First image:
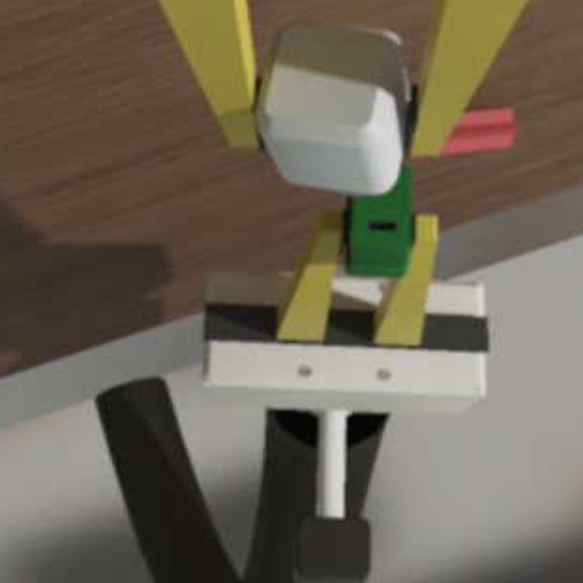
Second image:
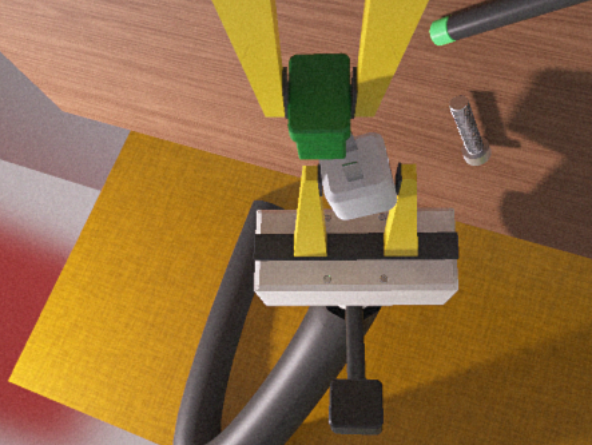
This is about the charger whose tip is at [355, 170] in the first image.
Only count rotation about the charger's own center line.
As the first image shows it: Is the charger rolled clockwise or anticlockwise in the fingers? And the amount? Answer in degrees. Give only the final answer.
10° clockwise

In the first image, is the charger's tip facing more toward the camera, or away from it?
Away

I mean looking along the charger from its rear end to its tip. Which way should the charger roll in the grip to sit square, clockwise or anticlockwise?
Anticlockwise

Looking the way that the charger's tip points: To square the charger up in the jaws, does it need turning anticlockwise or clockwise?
Anticlockwise

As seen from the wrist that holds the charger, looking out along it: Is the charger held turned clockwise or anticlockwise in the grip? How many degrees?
10° clockwise
